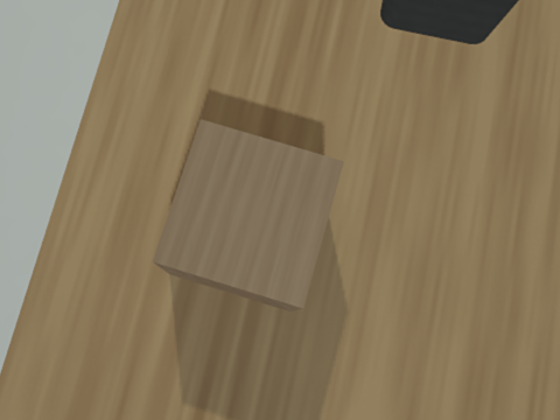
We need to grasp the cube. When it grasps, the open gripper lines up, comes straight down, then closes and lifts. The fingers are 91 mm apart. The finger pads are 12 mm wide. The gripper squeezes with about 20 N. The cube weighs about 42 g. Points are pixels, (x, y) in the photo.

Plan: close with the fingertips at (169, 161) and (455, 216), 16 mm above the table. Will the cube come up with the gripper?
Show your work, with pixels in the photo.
Way in: clear.
The fingers overlap it by 25 mm from their tips.
Width at the pads: 43 mm
Once gripped, the pads press on it about 5° from head-on.
Weight: about 42 g
Center of mass: (249, 222), 17 mm horizontally from the middle of where it's gripped
The pads can hold that.
Answer: Yes.
